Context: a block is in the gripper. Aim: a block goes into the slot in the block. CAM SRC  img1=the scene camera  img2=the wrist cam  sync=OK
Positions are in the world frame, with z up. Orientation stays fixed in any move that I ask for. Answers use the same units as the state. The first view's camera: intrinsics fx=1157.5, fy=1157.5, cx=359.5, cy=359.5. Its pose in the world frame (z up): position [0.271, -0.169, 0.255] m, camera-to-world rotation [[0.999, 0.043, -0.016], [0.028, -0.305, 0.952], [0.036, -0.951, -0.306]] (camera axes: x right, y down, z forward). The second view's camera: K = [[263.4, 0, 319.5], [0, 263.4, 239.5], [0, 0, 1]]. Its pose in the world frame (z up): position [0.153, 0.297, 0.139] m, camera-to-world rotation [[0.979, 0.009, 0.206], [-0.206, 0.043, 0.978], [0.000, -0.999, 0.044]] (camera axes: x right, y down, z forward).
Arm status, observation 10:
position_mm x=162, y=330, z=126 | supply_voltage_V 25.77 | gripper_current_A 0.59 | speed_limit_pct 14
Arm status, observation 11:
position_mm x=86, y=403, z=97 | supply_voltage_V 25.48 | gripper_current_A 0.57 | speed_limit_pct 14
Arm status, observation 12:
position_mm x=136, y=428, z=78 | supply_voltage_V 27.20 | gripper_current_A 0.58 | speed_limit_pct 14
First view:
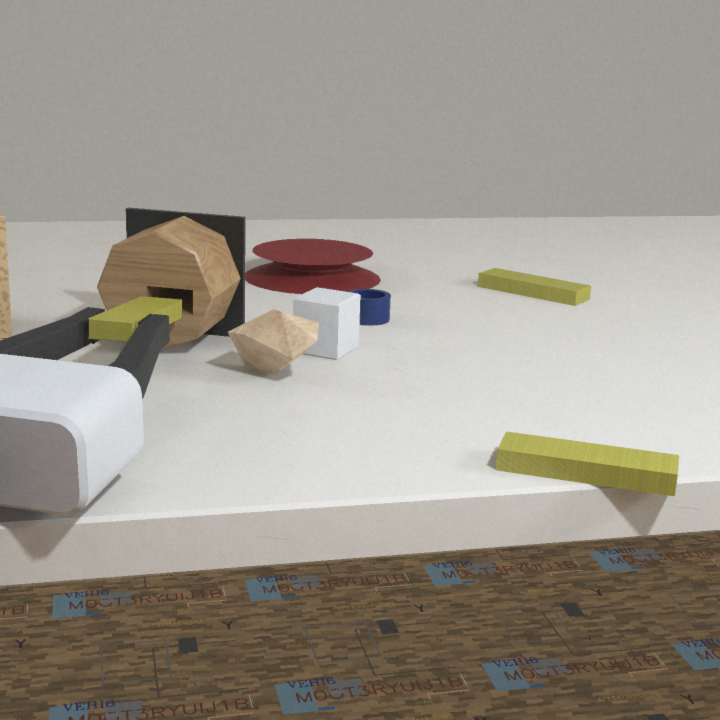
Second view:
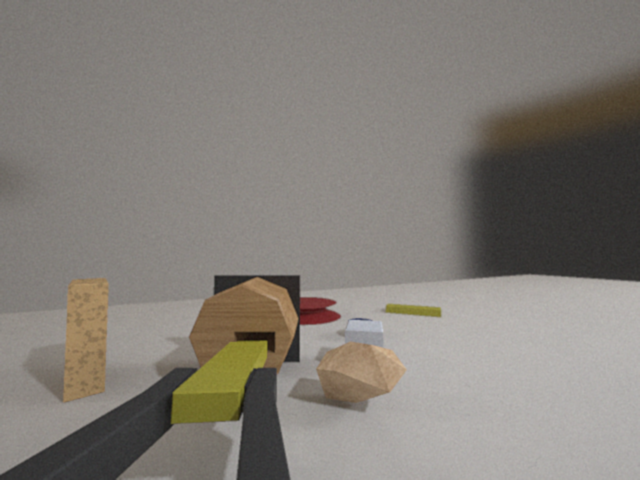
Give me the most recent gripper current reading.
0.58 A
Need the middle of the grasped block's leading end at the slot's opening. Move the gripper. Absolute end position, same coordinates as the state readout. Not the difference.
x=140, y=433, z=81
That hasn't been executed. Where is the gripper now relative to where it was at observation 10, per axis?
x=-26, y=98, z=-48
